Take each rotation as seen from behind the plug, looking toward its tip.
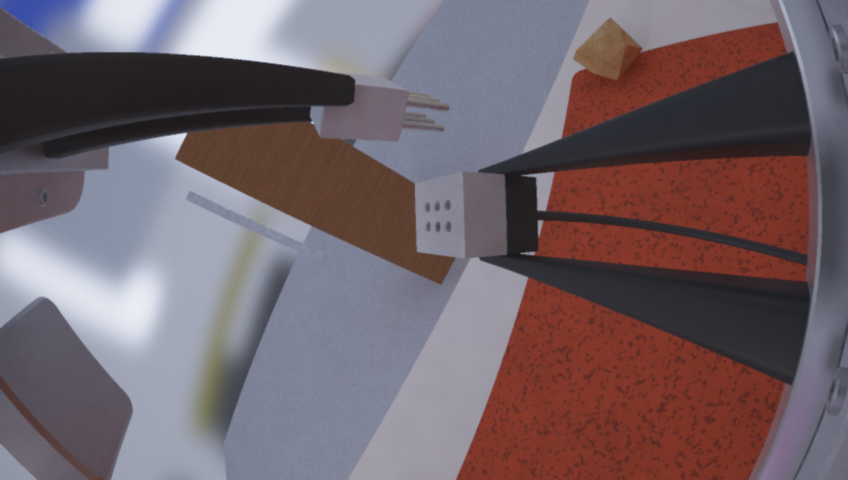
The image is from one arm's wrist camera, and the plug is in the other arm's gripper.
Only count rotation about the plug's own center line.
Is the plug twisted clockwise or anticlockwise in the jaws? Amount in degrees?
23° clockwise
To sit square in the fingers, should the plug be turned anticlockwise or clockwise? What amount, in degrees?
23° anticlockwise
